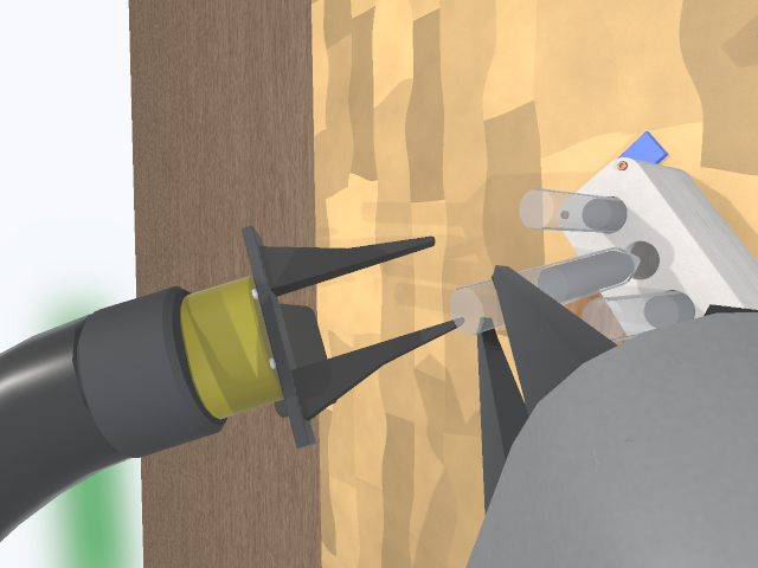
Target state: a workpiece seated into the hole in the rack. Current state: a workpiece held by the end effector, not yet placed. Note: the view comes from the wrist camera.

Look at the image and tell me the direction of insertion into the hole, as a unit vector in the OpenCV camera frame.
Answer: [0.80, -0.03, 0.60]
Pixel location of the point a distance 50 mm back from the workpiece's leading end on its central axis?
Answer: (561, 282)
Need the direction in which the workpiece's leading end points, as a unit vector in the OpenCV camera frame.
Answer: [0.83, -0.18, 0.53]
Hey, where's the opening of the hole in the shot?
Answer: (639, 260)
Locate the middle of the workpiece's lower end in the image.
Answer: (635, 260)
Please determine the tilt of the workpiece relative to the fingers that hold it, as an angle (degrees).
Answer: 56°
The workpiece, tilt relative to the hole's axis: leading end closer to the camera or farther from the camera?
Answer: closer
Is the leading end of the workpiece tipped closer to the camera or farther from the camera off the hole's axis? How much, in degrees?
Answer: closer, 4°
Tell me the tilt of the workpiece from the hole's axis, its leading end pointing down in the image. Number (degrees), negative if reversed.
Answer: -9
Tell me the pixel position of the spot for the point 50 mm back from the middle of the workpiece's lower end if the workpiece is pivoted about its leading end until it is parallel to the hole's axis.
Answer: (568, 261)
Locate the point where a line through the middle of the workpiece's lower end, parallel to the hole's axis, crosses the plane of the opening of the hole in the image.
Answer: (642, 260)
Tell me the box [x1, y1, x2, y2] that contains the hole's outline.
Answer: [620, 241, 659, 279]
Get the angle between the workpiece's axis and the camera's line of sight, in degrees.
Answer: 32°
